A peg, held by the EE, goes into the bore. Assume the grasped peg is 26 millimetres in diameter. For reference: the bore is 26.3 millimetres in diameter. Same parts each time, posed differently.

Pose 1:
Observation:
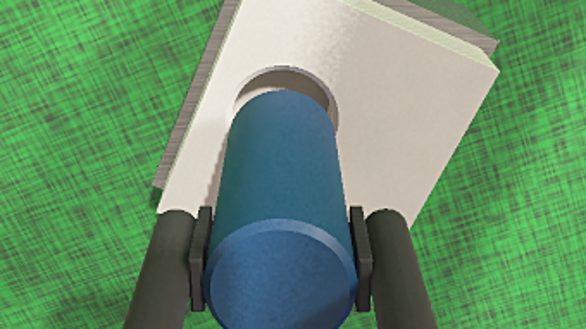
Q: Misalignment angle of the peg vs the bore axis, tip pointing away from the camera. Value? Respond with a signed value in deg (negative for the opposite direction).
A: 0
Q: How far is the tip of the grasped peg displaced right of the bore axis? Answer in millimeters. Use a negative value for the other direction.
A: 0
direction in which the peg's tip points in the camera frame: [0.02, -0.43, 0.90]

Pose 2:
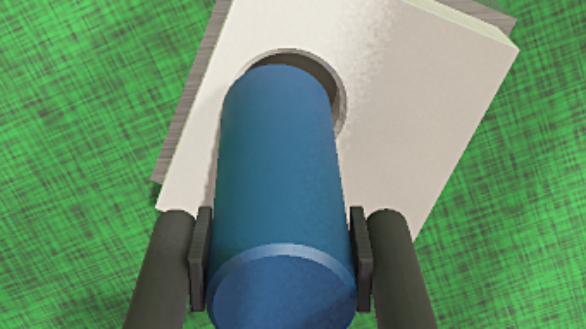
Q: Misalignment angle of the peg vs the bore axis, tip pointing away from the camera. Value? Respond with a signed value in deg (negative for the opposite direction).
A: -9
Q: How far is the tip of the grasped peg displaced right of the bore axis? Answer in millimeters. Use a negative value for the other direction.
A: -3
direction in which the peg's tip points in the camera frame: [0.00, -0.57, 0.82]

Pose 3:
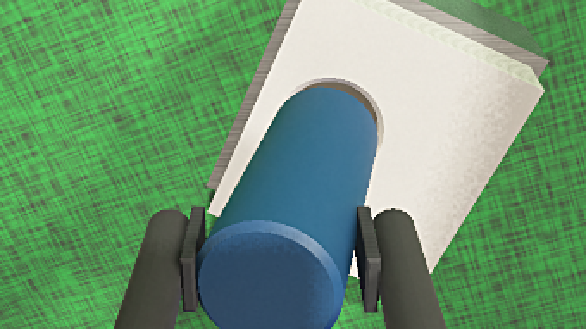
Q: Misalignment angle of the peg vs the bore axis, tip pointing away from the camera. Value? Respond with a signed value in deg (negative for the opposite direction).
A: -2
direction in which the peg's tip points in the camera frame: [0.21, -0.44, 0.87]

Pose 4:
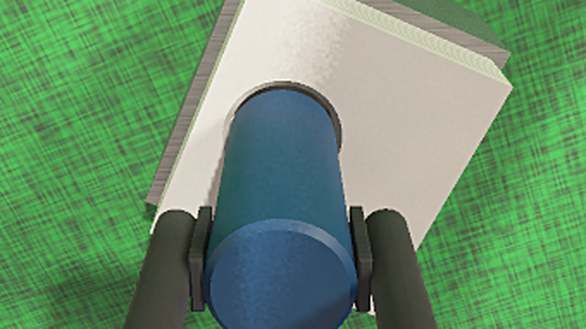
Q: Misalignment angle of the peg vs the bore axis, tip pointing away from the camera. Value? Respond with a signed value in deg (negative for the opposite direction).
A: 1
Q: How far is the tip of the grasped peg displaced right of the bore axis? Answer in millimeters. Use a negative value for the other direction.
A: 0
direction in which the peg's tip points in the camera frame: [0.02, -0.43, 0.90]

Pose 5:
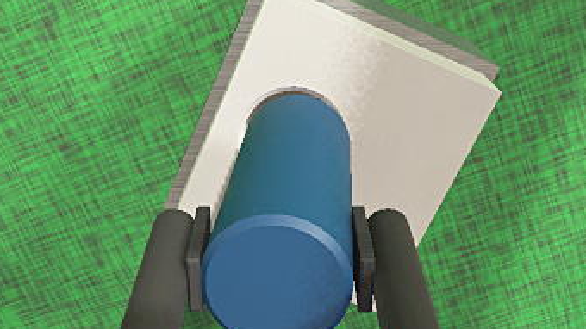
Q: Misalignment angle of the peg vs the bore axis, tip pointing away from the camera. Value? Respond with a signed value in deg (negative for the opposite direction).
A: -2
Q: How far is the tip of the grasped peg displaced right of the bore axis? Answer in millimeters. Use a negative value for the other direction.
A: 1
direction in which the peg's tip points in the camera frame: [0.09, -0.40, 0.91]

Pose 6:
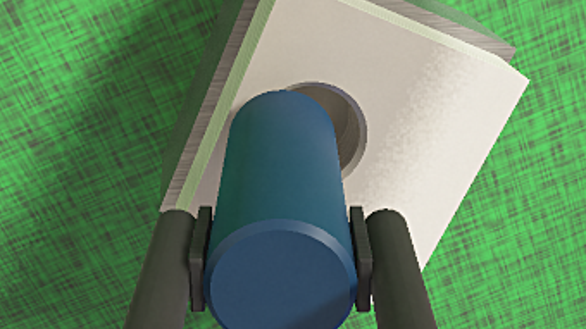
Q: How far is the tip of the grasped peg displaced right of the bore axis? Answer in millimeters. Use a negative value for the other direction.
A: -6
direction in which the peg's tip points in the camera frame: [0.02, -0.43, 0.90]

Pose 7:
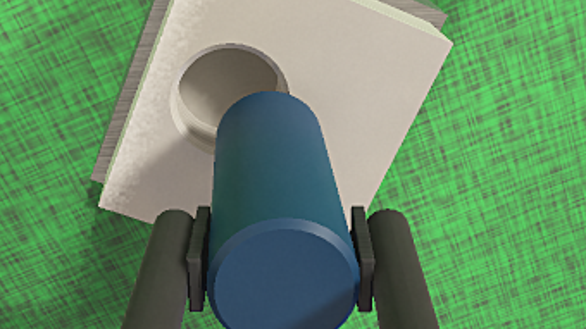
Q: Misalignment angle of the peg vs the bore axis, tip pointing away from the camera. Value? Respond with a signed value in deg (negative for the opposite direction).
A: 0
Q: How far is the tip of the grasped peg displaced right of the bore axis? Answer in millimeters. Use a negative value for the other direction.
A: 8
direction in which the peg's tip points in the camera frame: [-0.04, -0.42, 0.91]

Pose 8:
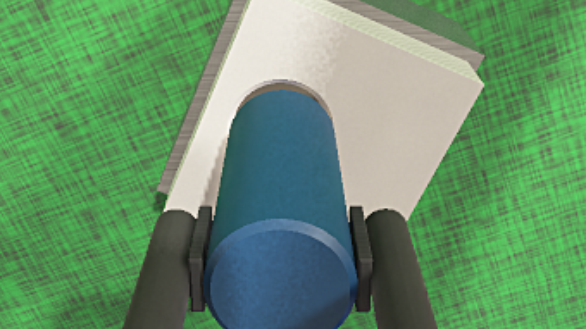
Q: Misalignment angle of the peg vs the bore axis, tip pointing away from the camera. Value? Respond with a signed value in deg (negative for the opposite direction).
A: 0
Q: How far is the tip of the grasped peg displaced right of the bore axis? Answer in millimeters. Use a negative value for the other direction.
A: 0
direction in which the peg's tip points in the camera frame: [0.02, -0.43, 0.90]
